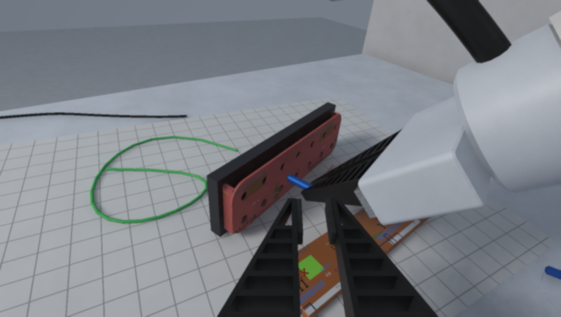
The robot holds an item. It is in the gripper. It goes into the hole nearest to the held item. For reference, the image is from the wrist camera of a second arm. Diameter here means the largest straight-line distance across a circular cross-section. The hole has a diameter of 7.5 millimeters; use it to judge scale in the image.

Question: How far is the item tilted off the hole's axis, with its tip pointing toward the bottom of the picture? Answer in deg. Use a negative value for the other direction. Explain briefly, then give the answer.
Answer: Tip at (288,177)
10 mm back along its center line: (298,182)
If it were straight, that would be at (298,182)
The difference has a component of 0.0 px toward the bottom of the picture
At about 1.23 px/mm, that's 0.0 / 1.23 = 0.0 mm
Its tail end leans asin(0.0 / 10) = 0° that way
Answer: 0

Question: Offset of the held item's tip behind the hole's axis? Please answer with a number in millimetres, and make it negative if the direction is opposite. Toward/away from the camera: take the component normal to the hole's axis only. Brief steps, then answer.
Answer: Tip at (288,177), hole at (283,166)
Gap along the axis ≈ 9.8 mm
Pushed straight in, it lands at (279,172)
Its miss has a component of 1.1 px toward the viewer
Scale that way ≈ 0.51 px/mm
Offset = 1.1 / 0.51 = 2.2 mm
Answer: -2.2

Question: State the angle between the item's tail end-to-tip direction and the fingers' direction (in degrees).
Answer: 46°

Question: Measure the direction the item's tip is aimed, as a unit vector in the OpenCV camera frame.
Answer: [-0.81, -0.38, 0.44]

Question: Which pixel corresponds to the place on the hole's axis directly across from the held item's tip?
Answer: (292,171)
